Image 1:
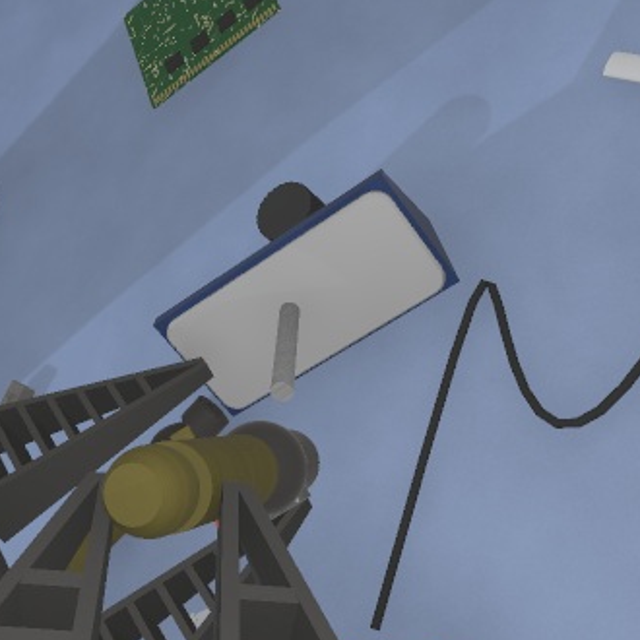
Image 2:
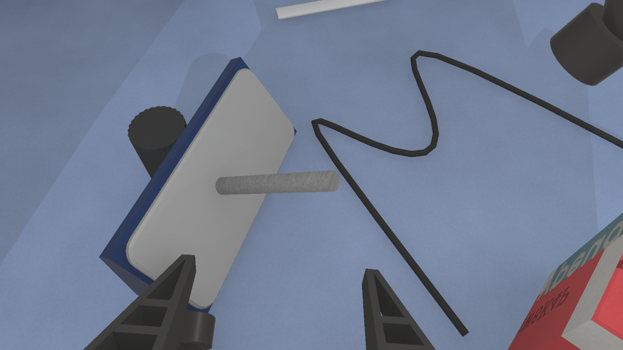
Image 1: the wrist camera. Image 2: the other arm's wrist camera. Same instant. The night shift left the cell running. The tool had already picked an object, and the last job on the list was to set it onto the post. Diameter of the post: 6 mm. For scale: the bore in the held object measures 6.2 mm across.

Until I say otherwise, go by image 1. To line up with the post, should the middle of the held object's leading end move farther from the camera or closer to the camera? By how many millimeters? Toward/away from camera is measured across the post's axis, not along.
21.5 mm farther

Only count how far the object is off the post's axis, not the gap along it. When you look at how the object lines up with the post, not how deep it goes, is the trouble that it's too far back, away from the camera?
No

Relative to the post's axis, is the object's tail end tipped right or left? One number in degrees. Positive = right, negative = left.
-15

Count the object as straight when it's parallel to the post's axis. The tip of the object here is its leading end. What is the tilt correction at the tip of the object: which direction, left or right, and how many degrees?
Left, 15°

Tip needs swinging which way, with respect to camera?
Toward the camera.

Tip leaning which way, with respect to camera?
Away from the camera.
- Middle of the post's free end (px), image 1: [281, 391]
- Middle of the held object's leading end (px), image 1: [287, 462]
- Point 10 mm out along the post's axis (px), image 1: [279, 413]
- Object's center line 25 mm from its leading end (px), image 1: [250, 470]
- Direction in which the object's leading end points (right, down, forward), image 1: [0.31, 0.12, 0.94]
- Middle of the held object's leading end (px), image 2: [573, 61]
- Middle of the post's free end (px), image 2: [333, 180]
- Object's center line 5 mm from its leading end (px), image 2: [596, 43]
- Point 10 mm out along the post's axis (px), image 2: [365, 179]
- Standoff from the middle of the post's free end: 59.2 mm
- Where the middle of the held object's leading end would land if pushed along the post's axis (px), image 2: [327, 103]
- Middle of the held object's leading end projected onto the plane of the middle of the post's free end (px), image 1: [298, 319]

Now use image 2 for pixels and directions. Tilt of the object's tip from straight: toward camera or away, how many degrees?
Away, 20°
